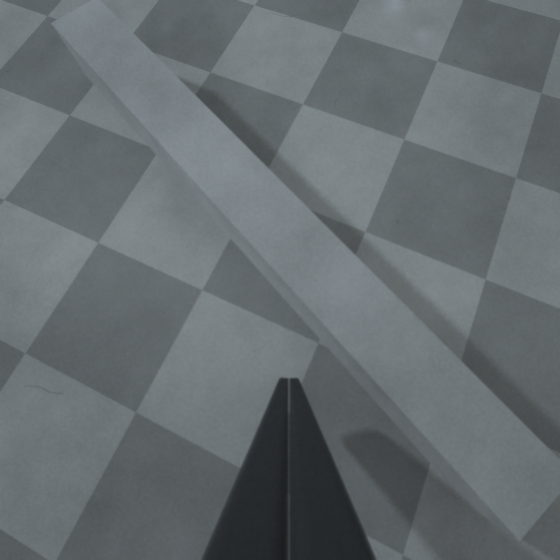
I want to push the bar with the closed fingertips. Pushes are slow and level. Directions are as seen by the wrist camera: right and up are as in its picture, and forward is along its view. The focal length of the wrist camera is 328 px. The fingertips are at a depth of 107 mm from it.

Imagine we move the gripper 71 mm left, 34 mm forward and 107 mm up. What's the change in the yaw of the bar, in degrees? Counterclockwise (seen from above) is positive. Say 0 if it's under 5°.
0

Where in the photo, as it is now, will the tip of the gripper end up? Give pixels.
(121, 113)
